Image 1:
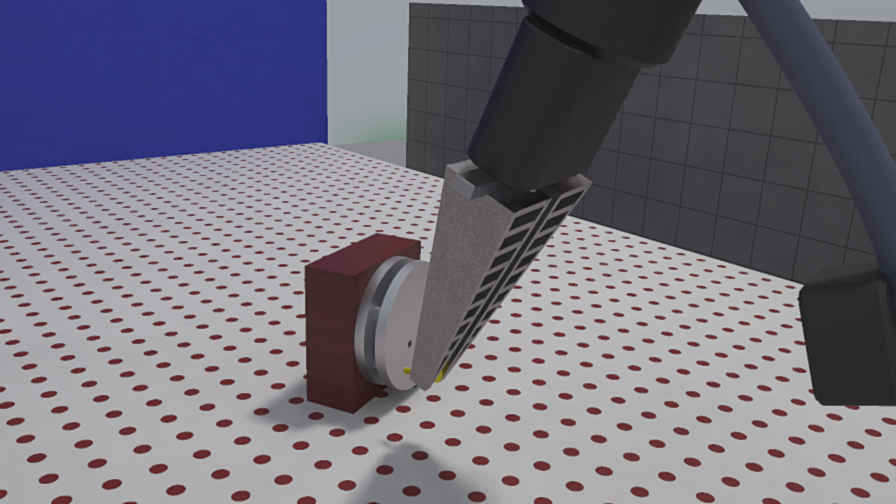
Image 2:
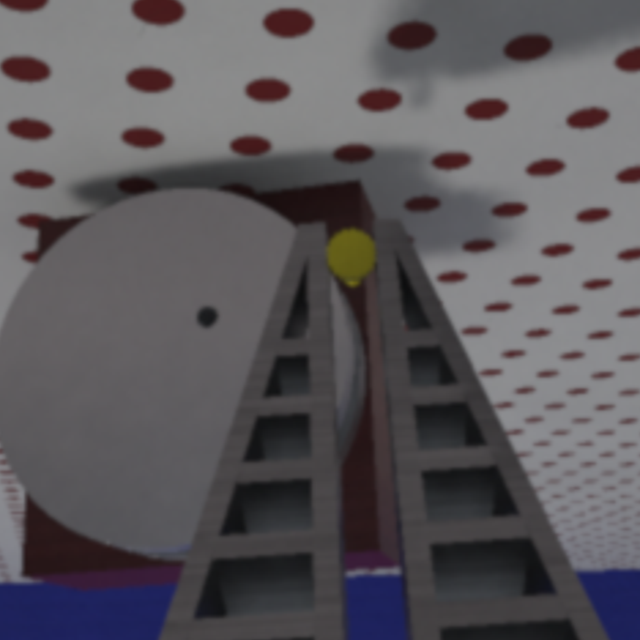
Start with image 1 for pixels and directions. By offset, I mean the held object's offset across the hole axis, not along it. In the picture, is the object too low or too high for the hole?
It's too low in the picture.
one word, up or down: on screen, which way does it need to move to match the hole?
up
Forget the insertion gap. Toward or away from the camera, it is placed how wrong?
Too much toward the camera
